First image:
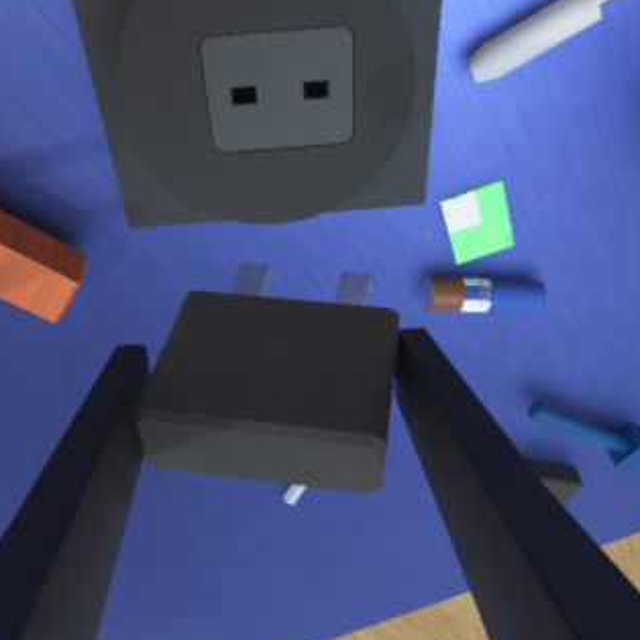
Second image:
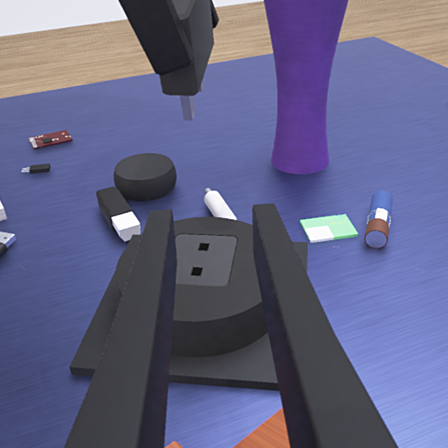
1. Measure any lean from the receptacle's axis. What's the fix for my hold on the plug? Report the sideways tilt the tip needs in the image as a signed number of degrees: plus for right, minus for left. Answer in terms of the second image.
-3°
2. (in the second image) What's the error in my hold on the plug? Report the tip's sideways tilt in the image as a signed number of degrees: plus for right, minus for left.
3°
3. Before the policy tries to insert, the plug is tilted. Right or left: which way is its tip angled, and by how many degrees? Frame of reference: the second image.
Right, 3 degrees
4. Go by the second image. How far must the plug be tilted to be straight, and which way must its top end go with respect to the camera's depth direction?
13 degrees, top end away from the camera
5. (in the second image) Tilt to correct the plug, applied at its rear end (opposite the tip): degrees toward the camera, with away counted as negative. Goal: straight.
-13°
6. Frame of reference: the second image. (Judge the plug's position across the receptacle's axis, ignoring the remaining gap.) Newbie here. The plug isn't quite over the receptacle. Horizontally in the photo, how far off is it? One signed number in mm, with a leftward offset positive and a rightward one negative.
-3.4 mm
